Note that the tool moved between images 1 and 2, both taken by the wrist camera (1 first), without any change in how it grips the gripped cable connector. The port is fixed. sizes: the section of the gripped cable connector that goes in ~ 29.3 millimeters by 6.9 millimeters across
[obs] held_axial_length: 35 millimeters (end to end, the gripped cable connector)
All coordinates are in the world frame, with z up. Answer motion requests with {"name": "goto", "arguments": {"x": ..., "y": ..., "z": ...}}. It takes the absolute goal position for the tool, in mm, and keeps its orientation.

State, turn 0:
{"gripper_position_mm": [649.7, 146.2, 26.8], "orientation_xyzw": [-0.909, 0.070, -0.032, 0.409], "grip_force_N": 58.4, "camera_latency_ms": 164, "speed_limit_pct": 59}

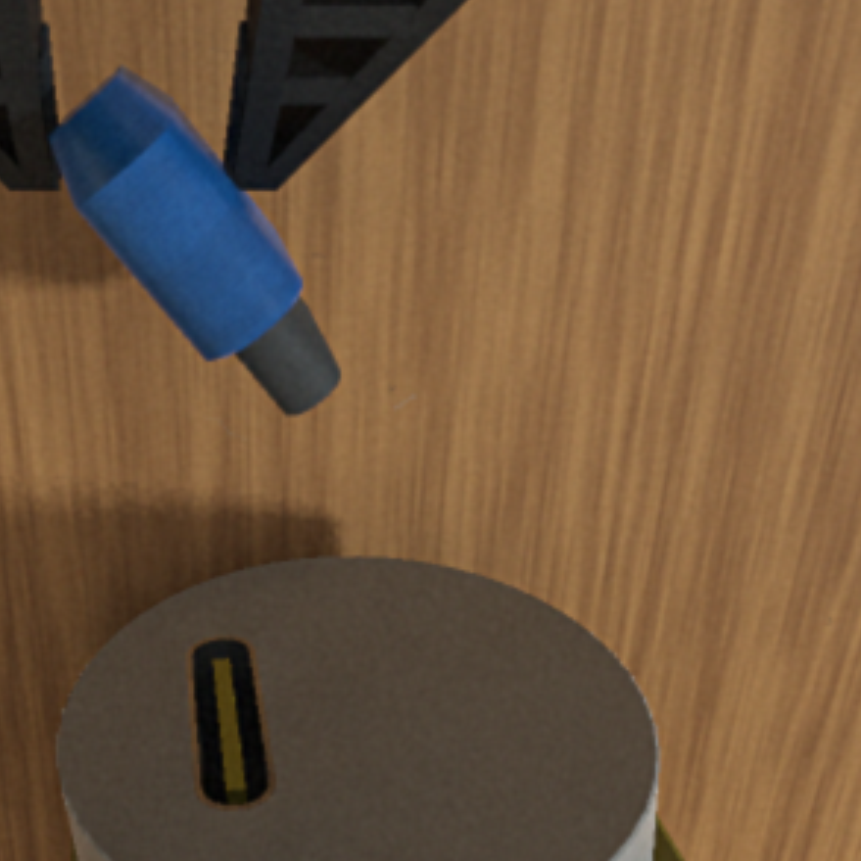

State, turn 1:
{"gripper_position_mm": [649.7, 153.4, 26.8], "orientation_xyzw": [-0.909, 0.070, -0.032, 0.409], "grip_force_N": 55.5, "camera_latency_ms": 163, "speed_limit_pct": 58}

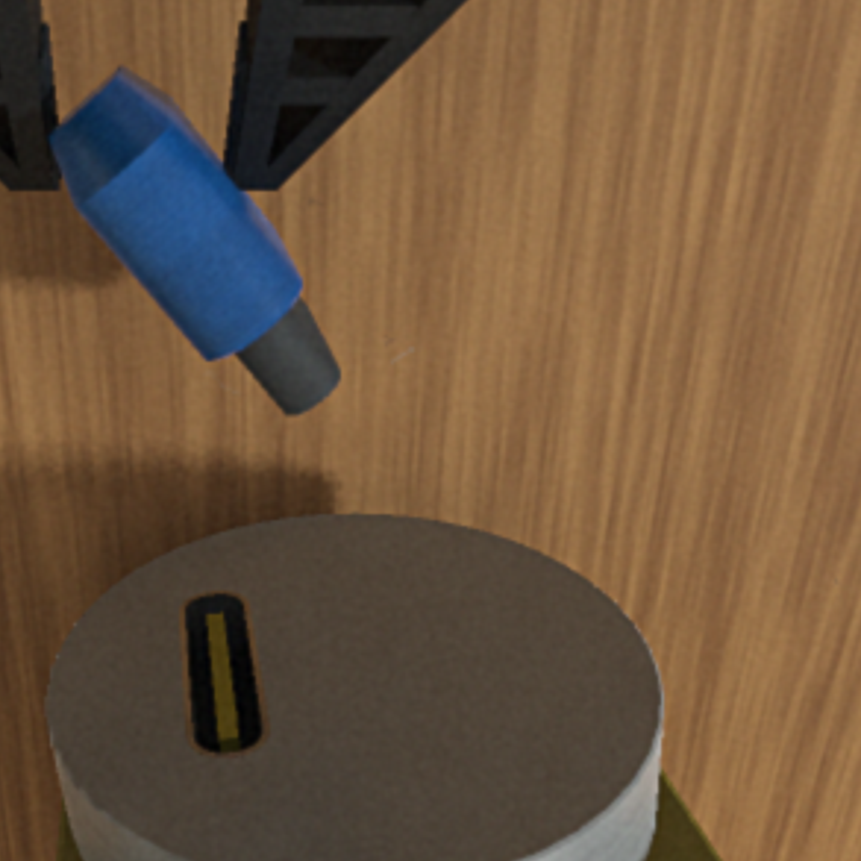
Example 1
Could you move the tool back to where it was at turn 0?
{"name": "goto", "arguments": {"x": 649.7, "y": 146.2, "z": 26.8}}
